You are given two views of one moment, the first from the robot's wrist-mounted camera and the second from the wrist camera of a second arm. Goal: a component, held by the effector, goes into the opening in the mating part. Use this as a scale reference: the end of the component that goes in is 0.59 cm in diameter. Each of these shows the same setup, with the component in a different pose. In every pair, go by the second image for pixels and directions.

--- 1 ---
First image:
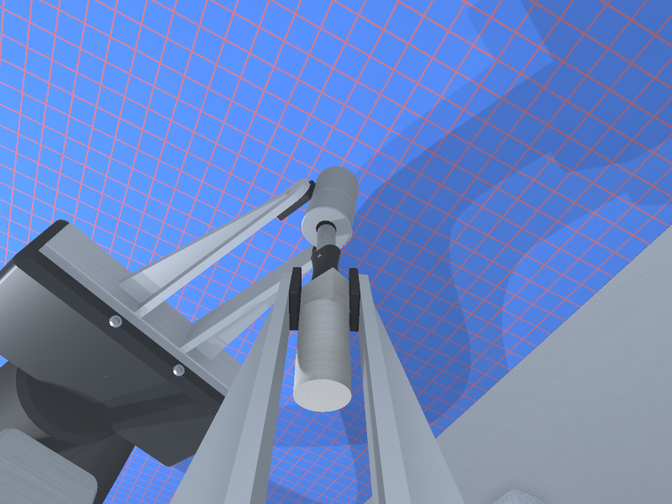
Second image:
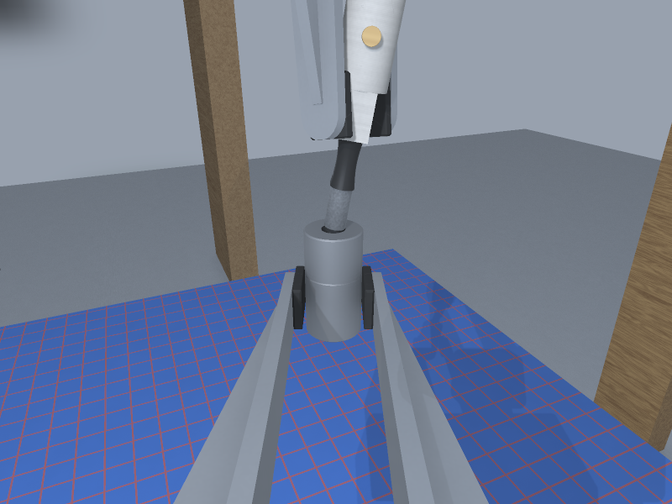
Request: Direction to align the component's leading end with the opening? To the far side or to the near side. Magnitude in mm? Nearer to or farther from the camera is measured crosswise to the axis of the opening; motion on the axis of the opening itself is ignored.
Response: Far side, 0.1 mm
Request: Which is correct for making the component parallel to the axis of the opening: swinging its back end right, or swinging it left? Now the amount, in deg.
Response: Left, 10 degrees
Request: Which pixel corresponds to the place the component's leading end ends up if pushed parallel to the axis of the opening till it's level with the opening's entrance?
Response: (334, 228)
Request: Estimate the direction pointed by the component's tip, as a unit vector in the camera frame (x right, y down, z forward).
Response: [-0.17, 0.90, 0.41]
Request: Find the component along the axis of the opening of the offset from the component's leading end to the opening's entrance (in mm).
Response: 0.6 mm

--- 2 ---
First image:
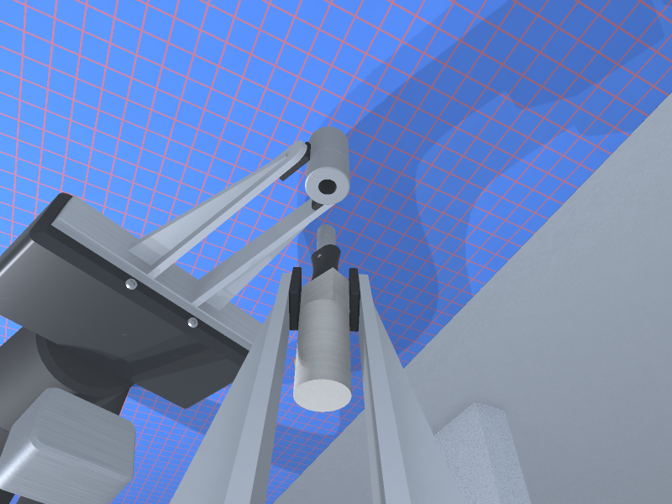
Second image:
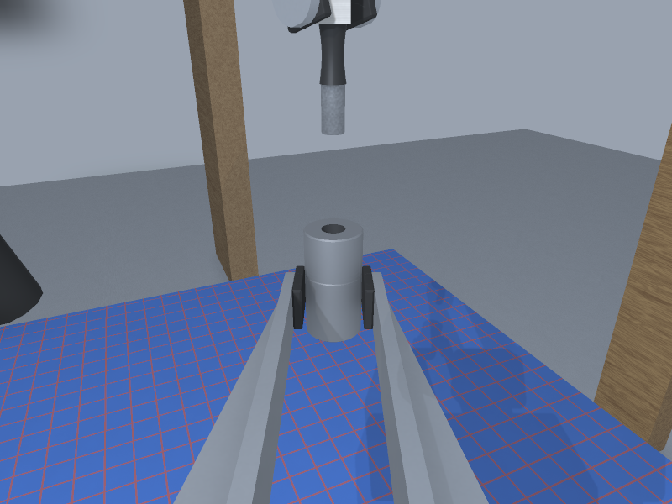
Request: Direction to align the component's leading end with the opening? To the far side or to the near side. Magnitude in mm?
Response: 0.0 mm
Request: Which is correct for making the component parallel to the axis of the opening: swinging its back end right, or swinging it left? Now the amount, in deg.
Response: 0 degrees
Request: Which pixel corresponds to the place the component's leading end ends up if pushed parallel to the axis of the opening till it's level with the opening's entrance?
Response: (333, 228)
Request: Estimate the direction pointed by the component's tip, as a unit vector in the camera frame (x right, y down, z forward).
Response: [0.00, 0.91, 0.42]
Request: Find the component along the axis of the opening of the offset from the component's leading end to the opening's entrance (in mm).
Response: 26.0 mm

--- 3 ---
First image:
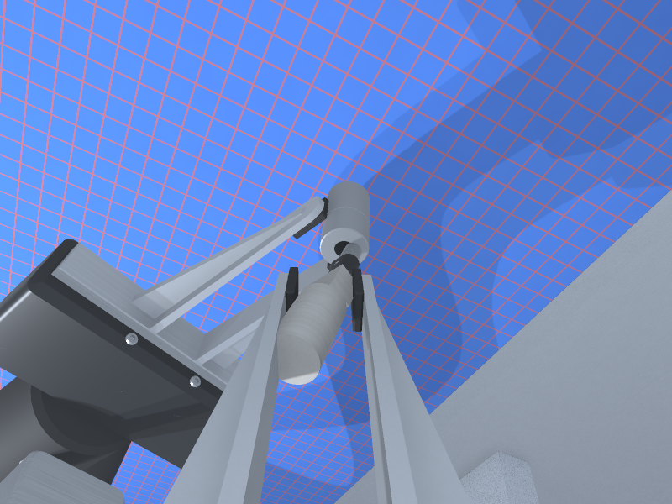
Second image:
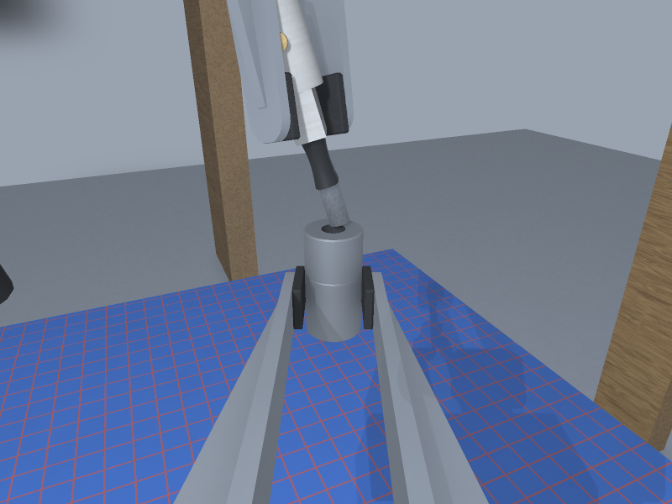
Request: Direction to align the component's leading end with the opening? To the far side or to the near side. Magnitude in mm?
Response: Near side, 2.5 mm
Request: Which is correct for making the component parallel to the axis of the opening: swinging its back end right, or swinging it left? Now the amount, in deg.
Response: Right, 17 degrees
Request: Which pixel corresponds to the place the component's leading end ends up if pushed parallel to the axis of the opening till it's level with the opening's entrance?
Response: (339, 225)
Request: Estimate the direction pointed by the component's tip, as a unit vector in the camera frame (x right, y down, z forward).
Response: [0.29, 0.86, 0.42]
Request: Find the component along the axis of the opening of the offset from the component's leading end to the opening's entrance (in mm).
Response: 1.0 mm
